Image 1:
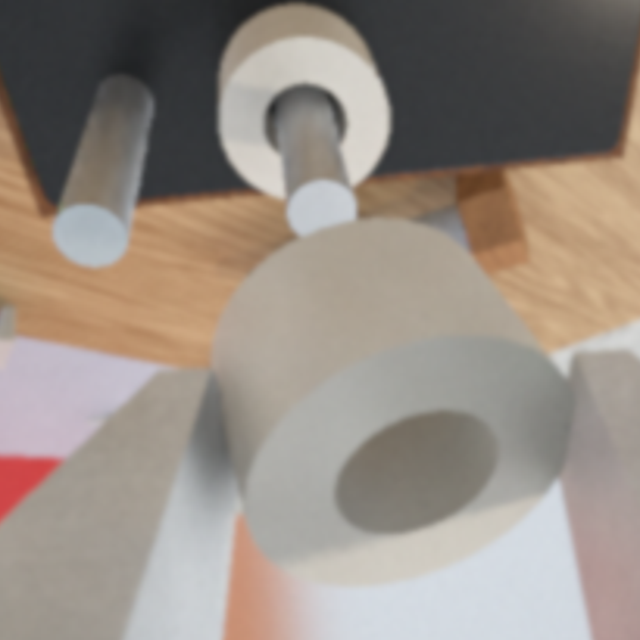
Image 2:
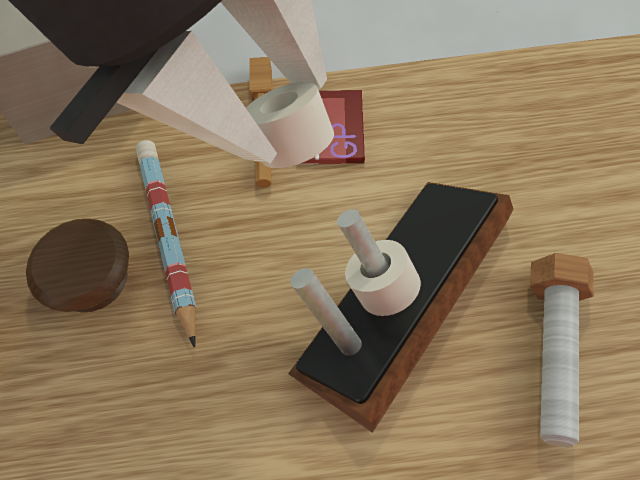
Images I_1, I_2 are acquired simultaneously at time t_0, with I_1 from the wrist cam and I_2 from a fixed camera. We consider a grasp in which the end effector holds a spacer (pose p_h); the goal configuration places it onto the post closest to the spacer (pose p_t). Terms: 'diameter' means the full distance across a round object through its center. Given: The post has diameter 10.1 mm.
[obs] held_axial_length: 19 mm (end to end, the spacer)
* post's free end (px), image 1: (322,212)
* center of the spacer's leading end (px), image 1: (356,346)
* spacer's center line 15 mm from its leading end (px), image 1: (403,445)
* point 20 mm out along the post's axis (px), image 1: (337,289)
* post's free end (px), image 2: (348,218)
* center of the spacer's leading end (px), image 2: (297,146)
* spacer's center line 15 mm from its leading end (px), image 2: (282,111)
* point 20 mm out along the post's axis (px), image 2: (328,184)
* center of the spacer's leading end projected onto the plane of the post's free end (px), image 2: (338,215)
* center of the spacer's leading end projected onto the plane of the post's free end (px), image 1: (321,175)
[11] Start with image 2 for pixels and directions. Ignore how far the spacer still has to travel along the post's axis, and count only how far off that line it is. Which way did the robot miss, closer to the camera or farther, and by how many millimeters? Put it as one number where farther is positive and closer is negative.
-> +5 mm
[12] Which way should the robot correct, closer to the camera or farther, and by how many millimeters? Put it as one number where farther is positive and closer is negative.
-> -5 mm
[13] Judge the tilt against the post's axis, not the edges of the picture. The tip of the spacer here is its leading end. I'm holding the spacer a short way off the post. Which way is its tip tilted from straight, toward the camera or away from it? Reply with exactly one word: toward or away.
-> toward
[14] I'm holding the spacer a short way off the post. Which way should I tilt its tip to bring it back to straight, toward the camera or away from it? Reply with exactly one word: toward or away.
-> away
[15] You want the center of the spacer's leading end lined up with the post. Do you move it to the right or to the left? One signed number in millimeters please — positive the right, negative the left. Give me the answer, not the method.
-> 3
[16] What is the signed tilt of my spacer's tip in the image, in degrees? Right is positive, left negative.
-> -7°
